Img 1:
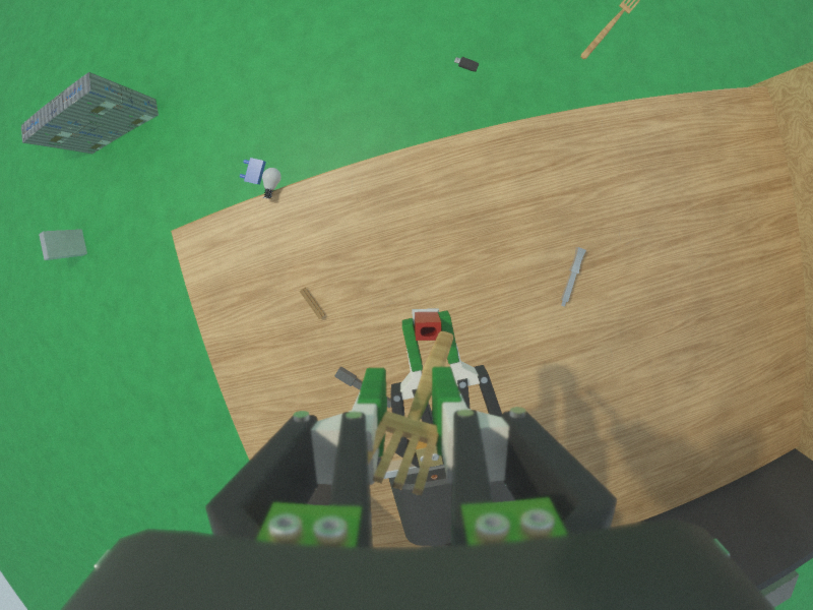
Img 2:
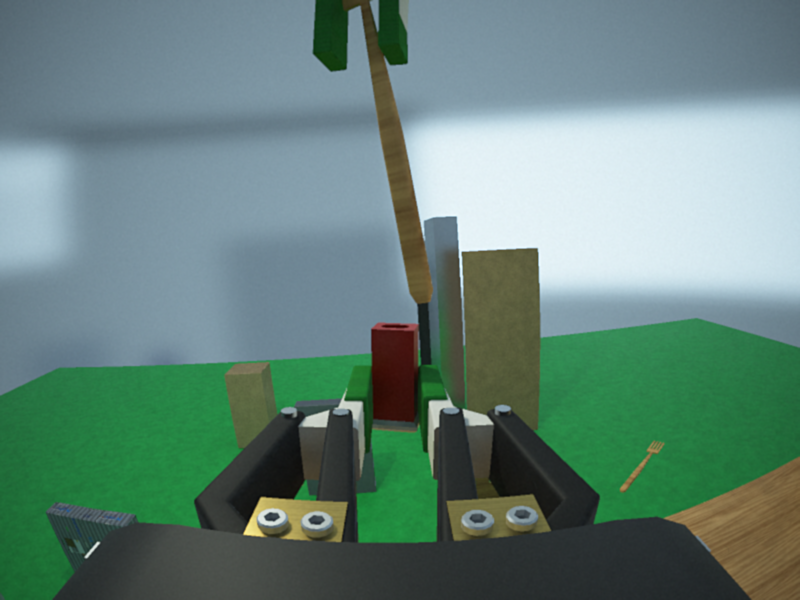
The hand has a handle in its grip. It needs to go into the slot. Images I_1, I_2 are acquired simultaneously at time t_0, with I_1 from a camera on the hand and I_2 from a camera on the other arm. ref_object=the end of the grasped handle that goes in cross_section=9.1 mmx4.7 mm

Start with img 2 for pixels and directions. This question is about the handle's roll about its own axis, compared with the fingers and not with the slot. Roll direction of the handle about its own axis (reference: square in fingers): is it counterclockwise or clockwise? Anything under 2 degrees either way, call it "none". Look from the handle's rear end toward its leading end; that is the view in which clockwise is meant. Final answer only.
Clockwise

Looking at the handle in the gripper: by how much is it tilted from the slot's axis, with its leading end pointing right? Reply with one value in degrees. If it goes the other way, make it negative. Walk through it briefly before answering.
Leading end at (423, 302)
50 mm back along its center line: (397, 167)
If it were straight, that would be at (422, 164)
The difference has a component of 24.9 px left
At about 2.78 px/mm, that's 24.9 / 2.78 = 9.0 mm
Its rear end leans asin(9.0 / 50) = 10° that way, so its leading end points right
=> 10

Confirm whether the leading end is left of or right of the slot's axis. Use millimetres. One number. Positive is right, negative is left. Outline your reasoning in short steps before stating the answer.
Leading end at (423, 302), slot at (395, 326)
Gap along the axis ≈ 9.3 mm
Pushed straight in, it lands at (423, 327)
Its miss has a component of 27.8 px right
Scale that way ≈ 2.7 px/mm
Offset = 27.8 / 2.7 = 10.3 mm
=> 10.3

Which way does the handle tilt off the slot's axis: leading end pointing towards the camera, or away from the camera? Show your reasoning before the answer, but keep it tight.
If it were straight, the handle would be seen about 81° from end-on
It's seen about 82° from end-on
Its rear end leans 82 - 81 = 1° away from the camera, so its leading end points towards the camera
=> Towards

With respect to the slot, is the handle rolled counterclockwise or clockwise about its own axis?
Clockwise

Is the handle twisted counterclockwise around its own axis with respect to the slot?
No

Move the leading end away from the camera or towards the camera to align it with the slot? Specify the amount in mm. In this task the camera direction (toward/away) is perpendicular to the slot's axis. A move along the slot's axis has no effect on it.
Away, 1.6 mm

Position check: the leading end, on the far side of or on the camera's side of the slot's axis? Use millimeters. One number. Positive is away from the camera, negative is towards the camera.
-1.6

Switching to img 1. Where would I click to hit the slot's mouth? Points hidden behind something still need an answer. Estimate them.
(428, 331)

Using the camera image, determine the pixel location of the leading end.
(446, 334)

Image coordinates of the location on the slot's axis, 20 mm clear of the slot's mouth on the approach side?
(430, 339)

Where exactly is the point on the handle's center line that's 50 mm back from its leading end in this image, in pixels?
(437, 358)

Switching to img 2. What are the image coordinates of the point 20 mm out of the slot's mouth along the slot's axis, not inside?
(394, 272)

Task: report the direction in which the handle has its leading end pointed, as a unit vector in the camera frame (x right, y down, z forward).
[0.18, 0.98, 0.12]

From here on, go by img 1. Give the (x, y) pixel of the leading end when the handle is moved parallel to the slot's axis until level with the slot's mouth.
(445, 331)
